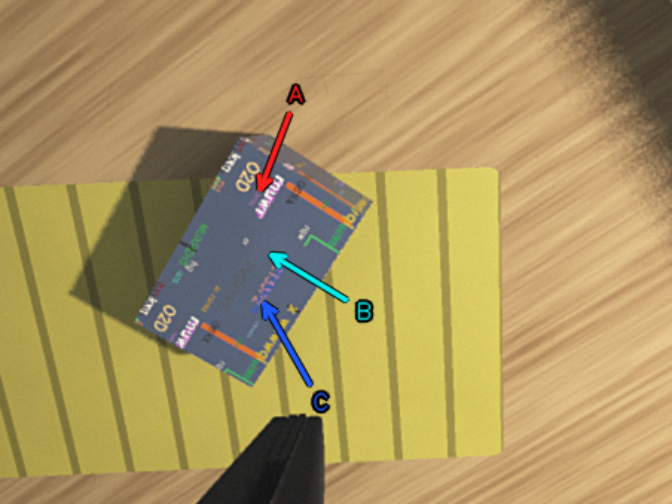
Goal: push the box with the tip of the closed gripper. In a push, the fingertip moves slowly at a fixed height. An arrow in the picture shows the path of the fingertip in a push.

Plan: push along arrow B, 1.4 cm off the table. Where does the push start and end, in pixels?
From [345, 299] to [271, 255]

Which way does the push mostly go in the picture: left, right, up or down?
left

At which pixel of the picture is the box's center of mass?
[261, 257]

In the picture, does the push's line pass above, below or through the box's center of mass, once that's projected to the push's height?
Through it

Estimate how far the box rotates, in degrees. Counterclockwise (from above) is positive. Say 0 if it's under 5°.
0
